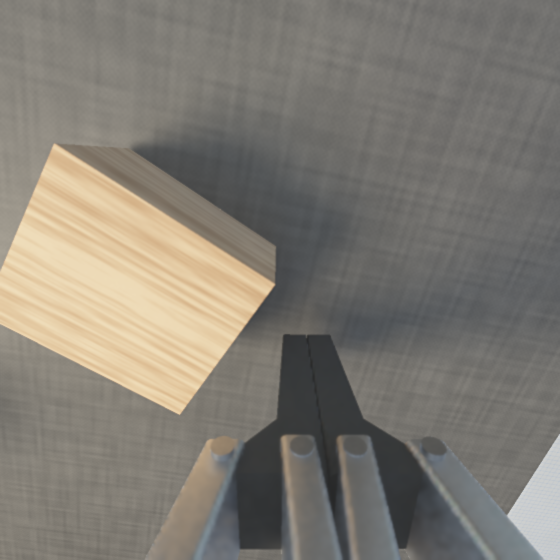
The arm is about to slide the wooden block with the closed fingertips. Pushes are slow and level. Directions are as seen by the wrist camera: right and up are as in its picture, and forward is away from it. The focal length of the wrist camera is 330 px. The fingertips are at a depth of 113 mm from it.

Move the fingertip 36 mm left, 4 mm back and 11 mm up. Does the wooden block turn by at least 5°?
Yes.
